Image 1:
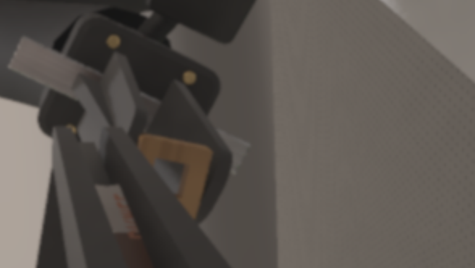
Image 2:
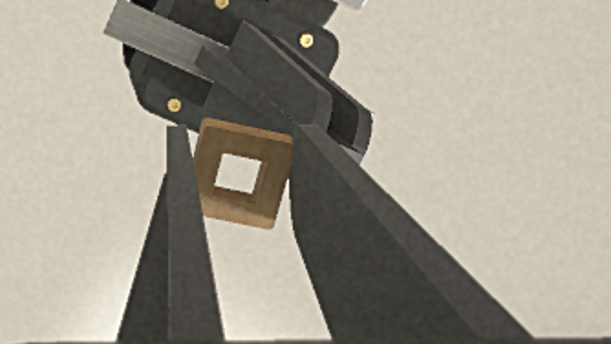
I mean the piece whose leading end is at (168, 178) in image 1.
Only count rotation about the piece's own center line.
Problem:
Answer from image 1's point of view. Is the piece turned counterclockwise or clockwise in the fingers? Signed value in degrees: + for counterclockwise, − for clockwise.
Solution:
13.4

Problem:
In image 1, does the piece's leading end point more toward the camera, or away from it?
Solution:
toward

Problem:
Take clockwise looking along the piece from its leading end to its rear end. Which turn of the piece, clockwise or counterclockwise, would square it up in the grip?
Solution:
clockwise

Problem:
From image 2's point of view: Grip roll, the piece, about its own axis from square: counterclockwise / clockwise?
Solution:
clockwise
